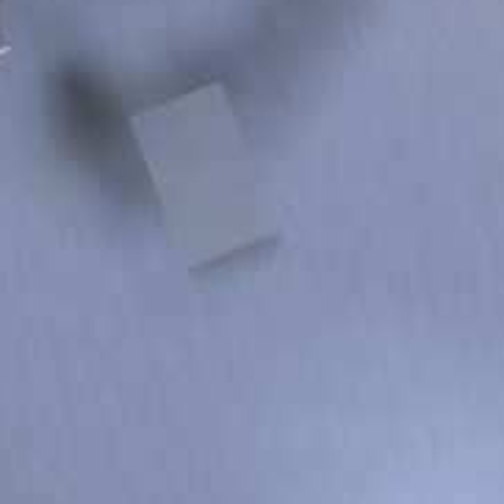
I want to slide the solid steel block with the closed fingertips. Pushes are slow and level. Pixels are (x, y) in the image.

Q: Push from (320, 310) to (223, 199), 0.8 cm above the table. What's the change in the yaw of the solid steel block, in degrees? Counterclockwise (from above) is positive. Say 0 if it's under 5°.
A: 0
